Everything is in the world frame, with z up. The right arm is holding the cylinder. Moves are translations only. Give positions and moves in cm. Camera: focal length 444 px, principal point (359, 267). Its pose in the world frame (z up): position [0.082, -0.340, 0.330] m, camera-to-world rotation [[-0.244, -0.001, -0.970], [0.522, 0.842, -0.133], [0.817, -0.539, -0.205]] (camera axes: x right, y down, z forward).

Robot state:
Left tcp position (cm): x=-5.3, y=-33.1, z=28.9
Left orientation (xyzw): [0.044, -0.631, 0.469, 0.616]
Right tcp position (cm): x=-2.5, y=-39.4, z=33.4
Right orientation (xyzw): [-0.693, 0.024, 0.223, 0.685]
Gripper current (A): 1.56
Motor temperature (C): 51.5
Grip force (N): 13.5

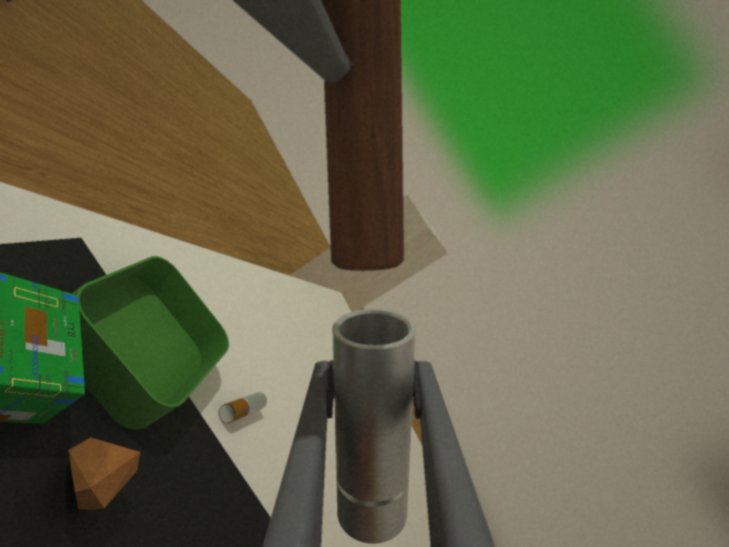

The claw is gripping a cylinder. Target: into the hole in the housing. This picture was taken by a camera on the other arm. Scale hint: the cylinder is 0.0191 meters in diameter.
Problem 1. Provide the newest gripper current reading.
1.56 A

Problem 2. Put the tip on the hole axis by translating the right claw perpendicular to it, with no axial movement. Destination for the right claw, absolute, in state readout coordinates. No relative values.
x=-2.8, y=-39.4, z=33.6
